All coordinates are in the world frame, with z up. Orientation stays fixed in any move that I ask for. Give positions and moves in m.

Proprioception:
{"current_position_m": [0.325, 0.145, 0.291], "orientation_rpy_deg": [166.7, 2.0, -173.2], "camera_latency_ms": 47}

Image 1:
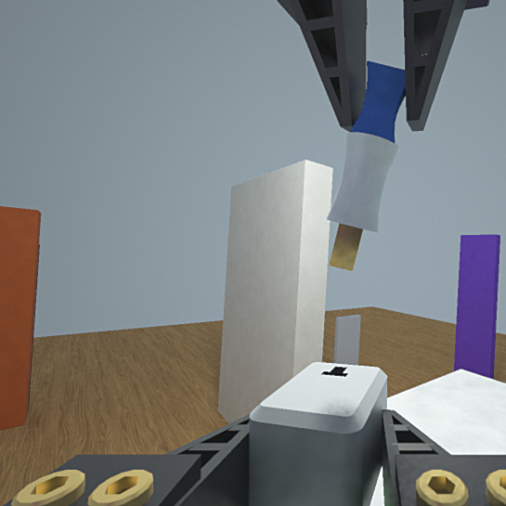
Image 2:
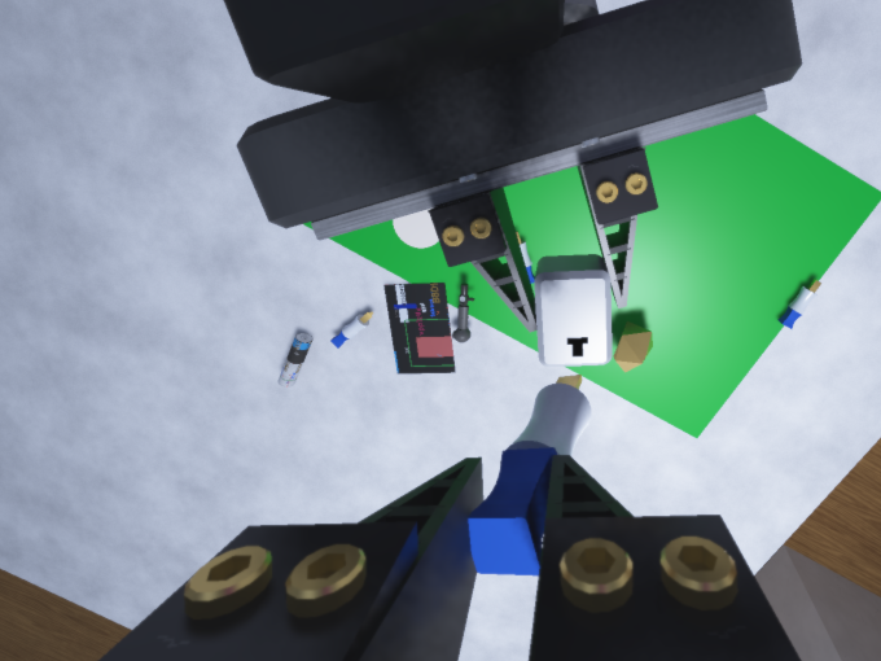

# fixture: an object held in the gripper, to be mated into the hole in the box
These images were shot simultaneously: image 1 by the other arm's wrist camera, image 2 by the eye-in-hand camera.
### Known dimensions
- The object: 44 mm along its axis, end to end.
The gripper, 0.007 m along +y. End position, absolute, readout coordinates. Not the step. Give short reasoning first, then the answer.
Now at [0.325, 0.145, 0.291]
Move by [0.000, 0.007, 0.000]
x: 0.325 + 0.000 = 0.325
y: 0.145 + 0.007 = 0.152
z: 0.291 + 0.000 = 0.291
Final answer: [0.325, 0.152, 0.291]
